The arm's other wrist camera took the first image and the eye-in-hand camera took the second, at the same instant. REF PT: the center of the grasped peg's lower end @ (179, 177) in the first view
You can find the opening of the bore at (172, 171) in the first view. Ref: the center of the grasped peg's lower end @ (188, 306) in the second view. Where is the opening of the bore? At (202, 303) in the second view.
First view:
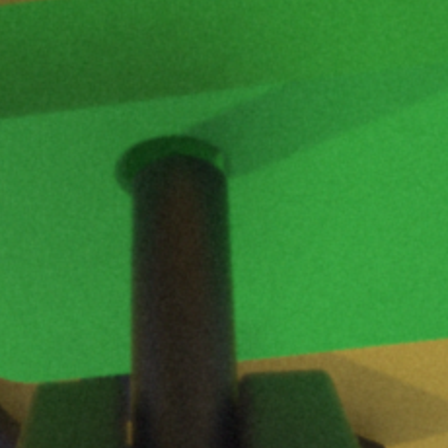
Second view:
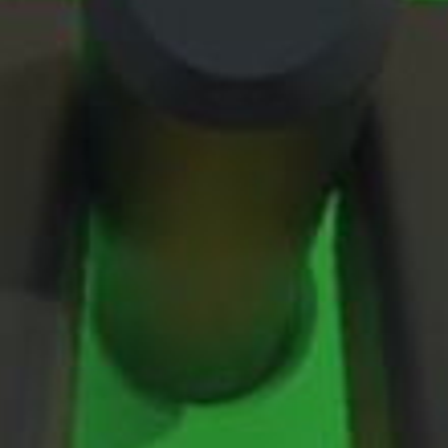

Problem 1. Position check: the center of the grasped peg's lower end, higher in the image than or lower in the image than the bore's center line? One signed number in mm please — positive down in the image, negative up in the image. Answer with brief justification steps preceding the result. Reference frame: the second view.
Tip at (188, 306), bore at (202, 303)
Gap along the axis ≈ 1.4 mm
Pushed straight in, it lands at (188, 311)
Its miss has a component of 8.5 px down in the image
Scale that way ≈ 15.0 px/mm
Offset = 8.5 / 15.0 = 0.6 mm
Answer: 0.6
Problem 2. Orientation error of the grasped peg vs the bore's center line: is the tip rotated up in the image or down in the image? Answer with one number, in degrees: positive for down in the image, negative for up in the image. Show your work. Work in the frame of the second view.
Tip at (188, 306)
50 mm back along its center line: (221, 103)
If it were straight, that would be at (208, 60)
The difference has a component of 42.6 px down in the image
At about 20.95 px/mm, that's 42.6 / 20.95 = 2.0 mm
Its rear end leans asin(2.0 / 50) = 2° that way, so its tip points up in the image
Answer: -2
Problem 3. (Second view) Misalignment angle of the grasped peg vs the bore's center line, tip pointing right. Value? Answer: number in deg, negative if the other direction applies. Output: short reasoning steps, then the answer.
Tip at (188, 306)
50 mm back along its center line: (221, 103)
If it were straight, that would be at (208, 60)
The difference has a component of 13.1 px right
At about 21.98 px/mm, that's 13.1 / 21.98 = 0.6 mm
Its rear end leans asin(0.6 / 50) = 1° that way, so its tip points left
Answer: -1
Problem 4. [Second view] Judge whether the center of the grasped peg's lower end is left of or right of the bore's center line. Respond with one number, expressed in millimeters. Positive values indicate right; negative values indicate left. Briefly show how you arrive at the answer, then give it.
Tip at (188, 306), bore at (202, 303)
Gap along the axis ≈ 1.4 mm
Pushed straight in, it lands at (188, 311)
Its miss has a component of 13.9 px left
Scale that way ≈ 15.39 px/mm
Offset = 13.9 / 15.39 = 0.9 mm
Answer: -0.9
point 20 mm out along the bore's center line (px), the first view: (177, 302)
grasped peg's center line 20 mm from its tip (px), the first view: (182, 305)
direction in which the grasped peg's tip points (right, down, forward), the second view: [-0.05, 0.21, 0.98]
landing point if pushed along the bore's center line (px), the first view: (179, 168)
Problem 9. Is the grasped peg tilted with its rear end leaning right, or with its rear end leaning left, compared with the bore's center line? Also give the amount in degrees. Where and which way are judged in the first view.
left, 1°
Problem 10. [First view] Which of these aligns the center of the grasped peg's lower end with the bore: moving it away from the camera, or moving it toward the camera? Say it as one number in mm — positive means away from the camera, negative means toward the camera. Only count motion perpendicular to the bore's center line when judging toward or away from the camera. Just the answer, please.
0.6
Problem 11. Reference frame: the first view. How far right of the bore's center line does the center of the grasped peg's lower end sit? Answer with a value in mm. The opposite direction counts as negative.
0.9
